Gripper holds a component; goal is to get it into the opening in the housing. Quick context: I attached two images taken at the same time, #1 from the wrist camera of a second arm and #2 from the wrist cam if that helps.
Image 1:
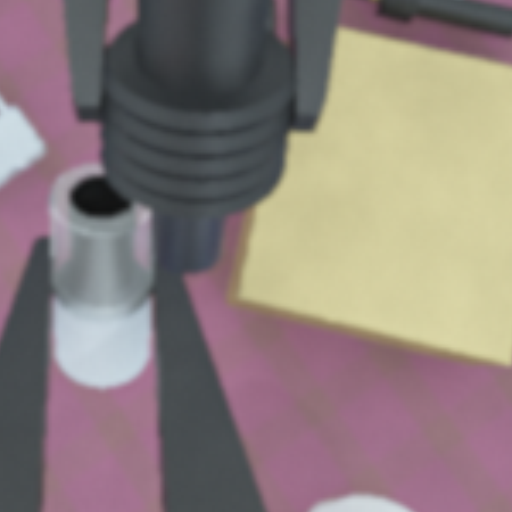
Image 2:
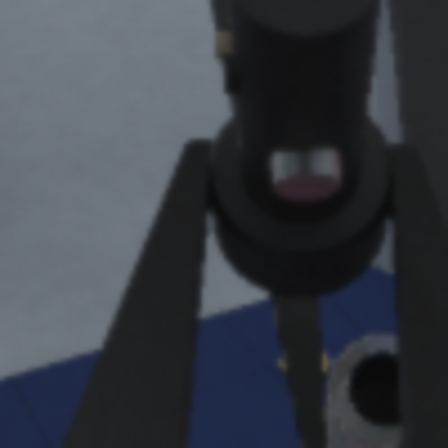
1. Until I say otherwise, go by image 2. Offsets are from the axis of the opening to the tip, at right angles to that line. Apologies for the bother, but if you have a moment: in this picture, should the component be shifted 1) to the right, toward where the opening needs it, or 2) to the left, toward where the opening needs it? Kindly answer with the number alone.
1
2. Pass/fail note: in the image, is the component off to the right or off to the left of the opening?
Off to the left
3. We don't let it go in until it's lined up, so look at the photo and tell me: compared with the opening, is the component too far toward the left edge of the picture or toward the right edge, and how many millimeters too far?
Toward the left edge, 11.7 mm
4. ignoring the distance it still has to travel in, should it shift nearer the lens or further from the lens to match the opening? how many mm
nearer the lens, 12.6 mm
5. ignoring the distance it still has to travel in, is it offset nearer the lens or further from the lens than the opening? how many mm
further from the lens, 12.6 mm
